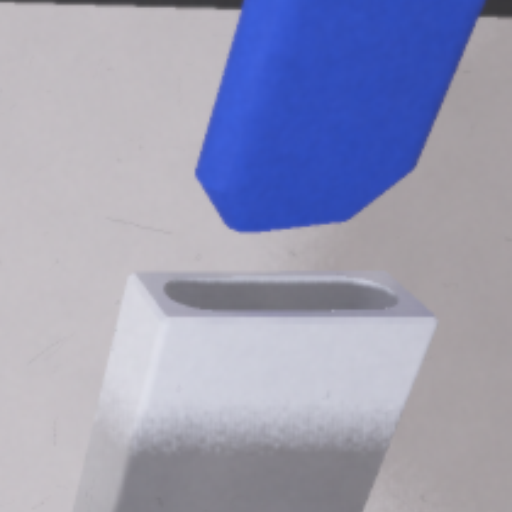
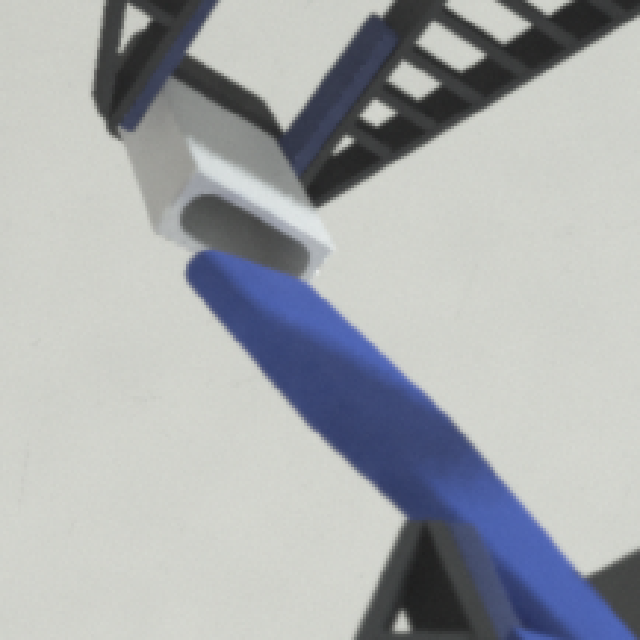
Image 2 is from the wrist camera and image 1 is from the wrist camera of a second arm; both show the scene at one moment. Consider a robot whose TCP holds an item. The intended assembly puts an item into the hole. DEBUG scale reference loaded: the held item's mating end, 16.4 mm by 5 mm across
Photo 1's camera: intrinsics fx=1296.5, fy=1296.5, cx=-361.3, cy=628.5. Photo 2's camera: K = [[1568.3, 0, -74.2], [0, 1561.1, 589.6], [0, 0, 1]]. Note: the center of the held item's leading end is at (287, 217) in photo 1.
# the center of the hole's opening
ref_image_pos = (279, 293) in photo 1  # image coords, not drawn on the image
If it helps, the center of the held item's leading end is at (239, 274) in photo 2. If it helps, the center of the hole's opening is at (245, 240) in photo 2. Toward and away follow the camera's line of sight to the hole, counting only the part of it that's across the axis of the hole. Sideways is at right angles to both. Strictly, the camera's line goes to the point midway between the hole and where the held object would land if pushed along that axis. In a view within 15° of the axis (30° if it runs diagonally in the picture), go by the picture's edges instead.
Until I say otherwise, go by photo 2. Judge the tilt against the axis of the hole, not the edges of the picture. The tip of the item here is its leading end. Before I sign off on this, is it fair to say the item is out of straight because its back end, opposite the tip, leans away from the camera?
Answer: No
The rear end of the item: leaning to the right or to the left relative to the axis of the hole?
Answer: Right
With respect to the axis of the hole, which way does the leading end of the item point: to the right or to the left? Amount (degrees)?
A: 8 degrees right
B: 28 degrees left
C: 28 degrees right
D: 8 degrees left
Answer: D
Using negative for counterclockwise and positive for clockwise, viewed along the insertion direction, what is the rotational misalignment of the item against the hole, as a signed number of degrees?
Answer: -9°
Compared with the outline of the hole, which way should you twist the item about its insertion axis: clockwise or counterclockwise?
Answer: Twist it clockwise.
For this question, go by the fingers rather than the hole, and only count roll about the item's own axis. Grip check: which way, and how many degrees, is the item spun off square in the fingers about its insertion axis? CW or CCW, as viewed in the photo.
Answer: CW 20°
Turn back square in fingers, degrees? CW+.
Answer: -20°
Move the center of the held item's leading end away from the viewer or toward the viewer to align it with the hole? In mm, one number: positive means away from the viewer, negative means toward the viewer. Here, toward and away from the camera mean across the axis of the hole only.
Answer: -1.3
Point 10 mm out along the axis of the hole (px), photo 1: (321, 161)
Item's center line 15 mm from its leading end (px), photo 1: (359, 13)
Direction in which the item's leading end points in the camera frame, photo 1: [0.04, 0.68, 0.73]
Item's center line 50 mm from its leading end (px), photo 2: (407, 450)
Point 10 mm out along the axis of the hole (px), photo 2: (261, 276)
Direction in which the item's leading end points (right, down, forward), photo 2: [-0.13, -0.49, 0.86]
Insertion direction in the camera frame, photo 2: [-0.02, -0.59, 0.81]
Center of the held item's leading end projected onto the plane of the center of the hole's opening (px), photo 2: (232, 256)
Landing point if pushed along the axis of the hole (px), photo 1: (268, 280)
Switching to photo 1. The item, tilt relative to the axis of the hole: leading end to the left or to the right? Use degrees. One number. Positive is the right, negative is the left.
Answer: -2
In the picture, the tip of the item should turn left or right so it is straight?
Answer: right
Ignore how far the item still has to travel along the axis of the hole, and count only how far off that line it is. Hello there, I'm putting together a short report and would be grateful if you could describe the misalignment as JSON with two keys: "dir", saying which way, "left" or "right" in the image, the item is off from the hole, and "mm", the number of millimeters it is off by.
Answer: {"dir": "left", "mm": 1.1}
